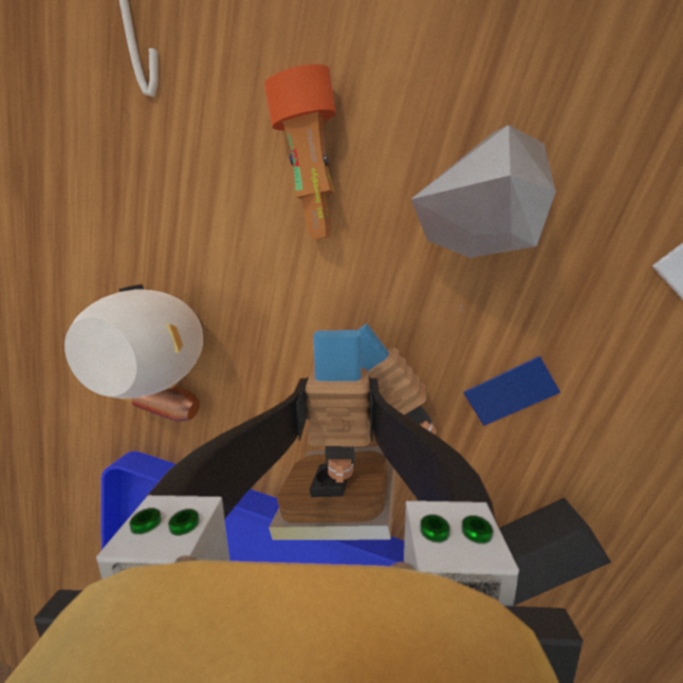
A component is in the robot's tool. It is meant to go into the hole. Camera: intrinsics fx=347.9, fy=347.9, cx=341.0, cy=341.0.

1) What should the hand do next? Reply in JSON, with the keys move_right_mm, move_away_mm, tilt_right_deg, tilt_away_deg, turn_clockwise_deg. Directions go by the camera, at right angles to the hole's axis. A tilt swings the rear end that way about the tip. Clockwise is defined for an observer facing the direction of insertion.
{"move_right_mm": -5.7, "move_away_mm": 2.7, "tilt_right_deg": -10, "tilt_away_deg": 4, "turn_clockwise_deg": 8}
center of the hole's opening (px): [329, 474]
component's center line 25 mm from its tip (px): [339, 429]
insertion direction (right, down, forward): [0.20, 0.95, 0.23]
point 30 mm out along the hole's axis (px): [317, 423]
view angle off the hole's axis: 56.6°
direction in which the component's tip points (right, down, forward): [0.02, 0.96, 0.27]
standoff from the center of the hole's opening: 1 mm
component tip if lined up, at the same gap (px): [329, 472]
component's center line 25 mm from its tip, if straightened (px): [330, 429]
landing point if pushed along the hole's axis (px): [341, 474]
